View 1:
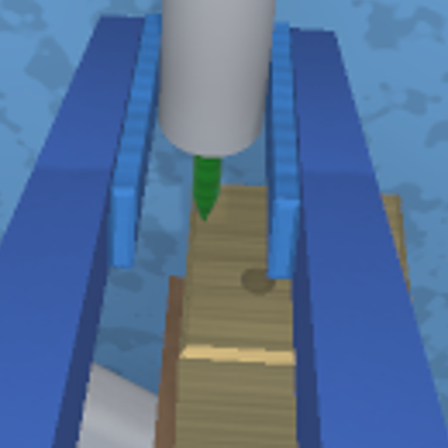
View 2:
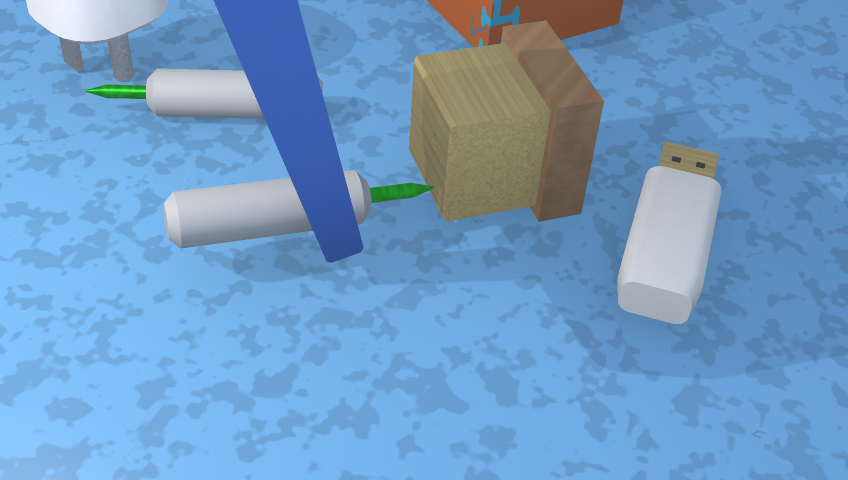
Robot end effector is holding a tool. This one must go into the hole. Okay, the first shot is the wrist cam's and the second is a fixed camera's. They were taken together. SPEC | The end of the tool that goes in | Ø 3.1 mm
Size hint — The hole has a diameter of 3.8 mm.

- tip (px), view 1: (203, 220)
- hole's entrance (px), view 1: (258, 280)
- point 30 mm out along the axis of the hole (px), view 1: (278, 66)
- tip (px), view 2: (433, 187)
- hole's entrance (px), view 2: (435, 142)
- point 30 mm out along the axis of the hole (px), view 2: (289, 166)
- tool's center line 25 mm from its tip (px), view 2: (312, 202)
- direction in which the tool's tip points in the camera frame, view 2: [0.95, -0.13, 0.29]
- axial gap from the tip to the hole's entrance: 2.1 mm
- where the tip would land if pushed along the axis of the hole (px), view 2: (443, 185)
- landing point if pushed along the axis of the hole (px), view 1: (203, 233)

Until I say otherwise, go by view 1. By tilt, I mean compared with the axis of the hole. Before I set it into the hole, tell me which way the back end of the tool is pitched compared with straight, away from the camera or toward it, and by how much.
Toward the camera by 2.9°

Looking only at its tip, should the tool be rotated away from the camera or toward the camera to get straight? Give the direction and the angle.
Toward the camera, 2.9°

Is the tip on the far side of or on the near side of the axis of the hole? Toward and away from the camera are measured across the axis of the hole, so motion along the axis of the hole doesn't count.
far side

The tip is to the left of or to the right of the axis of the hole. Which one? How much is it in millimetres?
left, 6.4 mm

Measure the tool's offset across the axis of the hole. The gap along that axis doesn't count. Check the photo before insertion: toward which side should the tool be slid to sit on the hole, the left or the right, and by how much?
The right, 6.4 mm

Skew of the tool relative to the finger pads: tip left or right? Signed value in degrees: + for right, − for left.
0.0

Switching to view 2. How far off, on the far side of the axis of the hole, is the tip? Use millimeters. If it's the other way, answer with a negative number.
-0.5

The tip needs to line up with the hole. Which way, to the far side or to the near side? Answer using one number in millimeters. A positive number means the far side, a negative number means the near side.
0.5
